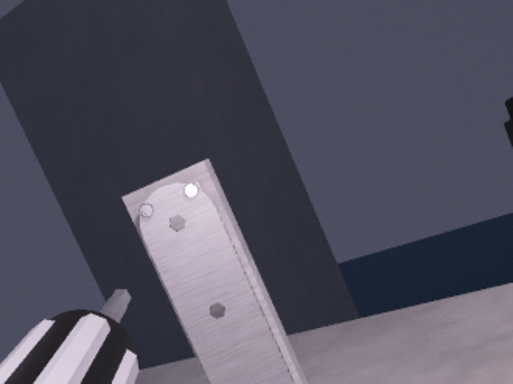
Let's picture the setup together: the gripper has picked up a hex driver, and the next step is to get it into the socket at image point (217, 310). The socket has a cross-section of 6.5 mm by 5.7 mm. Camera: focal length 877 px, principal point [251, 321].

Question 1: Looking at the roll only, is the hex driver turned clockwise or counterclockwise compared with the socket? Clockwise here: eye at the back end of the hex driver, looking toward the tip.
clockwise
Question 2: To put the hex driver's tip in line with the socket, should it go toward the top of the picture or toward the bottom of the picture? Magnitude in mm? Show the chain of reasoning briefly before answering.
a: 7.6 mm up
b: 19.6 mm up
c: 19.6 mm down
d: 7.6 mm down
Tip at [121, 297], socket at [217, 310]
Gap along the axis ≈ 79.0 mm
Pushed straight in, it lands at [153, 259]
Its miss has a component of 51.7 px toward the top of the picture
Scale that way ≈ 2.64 px/mm
Offset = 51.7 / 2.64 = 19.6 mm
Answer: c
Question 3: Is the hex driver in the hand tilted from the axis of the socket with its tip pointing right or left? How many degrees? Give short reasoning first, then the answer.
Tip at [121, 297]
50 mm back along its center line: [92, 346]
If it were straight, that would be at [88, 337]
The difference has a component of 3.8 px right
At about 4.39 px/mm, that's 3.8 / 4.39 = 0.9 mm
Its back end leans asin(0.9 / 50) = 1° that way, so its tip points left
Answer: left, 1 degree
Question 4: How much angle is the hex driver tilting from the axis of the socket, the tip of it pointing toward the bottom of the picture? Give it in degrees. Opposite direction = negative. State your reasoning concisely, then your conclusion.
Tip at [121, 297]
50 mm back along its center line: [92, 346]
If it were straight, that would be at [88, 337]
The difference has a component of 9.3 px toward the bottom of the picture
At about 4.28 px/mm, that's 9.3 / 4.28 = 2.2 mm
Its back end leans asin(2.2 / 50) = 3° that way, so its tip points toward the top of the picture
Answer: -3
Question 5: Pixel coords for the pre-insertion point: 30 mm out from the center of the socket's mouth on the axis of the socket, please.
[213, 327]
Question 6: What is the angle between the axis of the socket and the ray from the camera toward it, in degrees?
12 degrees
